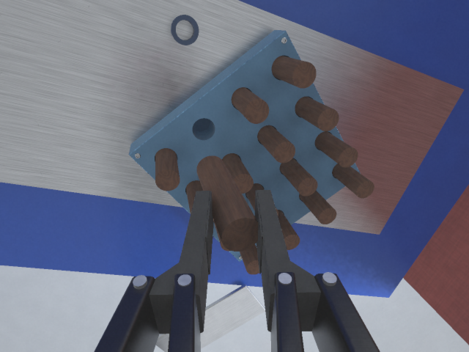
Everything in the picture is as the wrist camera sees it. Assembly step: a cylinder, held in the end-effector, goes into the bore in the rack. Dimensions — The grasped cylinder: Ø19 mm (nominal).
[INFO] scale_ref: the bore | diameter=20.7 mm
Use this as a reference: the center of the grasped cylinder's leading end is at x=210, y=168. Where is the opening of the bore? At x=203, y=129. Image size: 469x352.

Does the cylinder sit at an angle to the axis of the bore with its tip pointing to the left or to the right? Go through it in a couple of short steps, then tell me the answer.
Tip at x=210, y=168
50 mm back along its center line: x=230, y=211
If it were straight, that would be at x=226, y=210
The difference has a component of 3.2 px to the right
At about 1.95 px/mm, that's 3.2 / 1.95 = 1.6 mm
Its tail end leans asin(1.6 / 50) = 2° that way, so its tip points to the left
Answer: left
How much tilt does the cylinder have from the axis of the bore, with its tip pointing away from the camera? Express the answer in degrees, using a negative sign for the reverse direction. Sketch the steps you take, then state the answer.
If it were straight, the cylinder would be seen about 27° from end-on
It's seen about 28° from end-on
Its tail end leans 28 - 27 = 1° further from the camera, so its tip points nearer to the camera
Answer: -1
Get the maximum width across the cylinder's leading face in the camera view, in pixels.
29 px
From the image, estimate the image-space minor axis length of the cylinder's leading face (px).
25 px
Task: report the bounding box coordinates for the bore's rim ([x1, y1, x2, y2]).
[192, 118, 215, 140]
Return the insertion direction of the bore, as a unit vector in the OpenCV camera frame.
[-0.23, -0.44, 0.87]
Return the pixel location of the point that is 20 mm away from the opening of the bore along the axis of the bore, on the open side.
x=207, y=136
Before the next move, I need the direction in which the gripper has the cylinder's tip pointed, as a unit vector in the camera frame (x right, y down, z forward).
[-0.27, -0.45, 0.85]
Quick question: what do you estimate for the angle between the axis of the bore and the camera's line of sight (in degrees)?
19 degrees
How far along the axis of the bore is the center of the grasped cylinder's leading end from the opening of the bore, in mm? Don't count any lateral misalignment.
Hard to tell from this far: roughly 72 to 100 mm. A closer look would help.
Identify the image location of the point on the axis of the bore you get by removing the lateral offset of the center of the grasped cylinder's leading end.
x=221, y=167
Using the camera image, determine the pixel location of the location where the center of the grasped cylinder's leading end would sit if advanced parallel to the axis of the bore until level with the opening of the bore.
x=196, y=130
